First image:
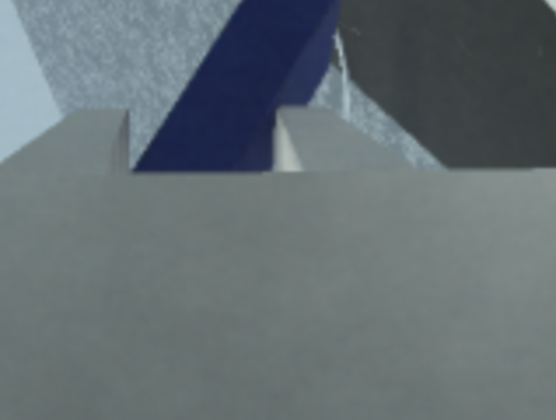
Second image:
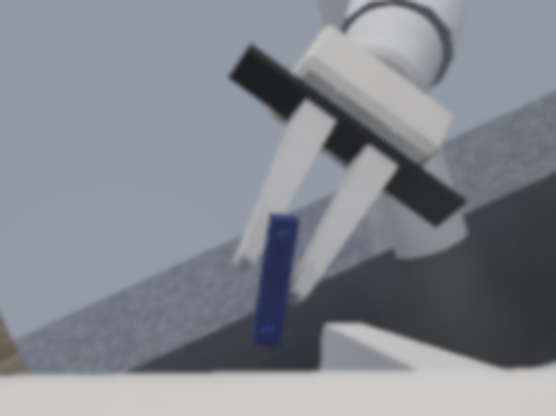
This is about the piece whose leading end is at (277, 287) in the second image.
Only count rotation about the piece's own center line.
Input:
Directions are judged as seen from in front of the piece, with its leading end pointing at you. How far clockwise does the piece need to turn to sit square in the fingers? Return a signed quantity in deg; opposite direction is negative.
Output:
29
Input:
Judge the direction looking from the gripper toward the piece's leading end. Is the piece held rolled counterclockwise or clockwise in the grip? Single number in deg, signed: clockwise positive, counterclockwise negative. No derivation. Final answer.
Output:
29
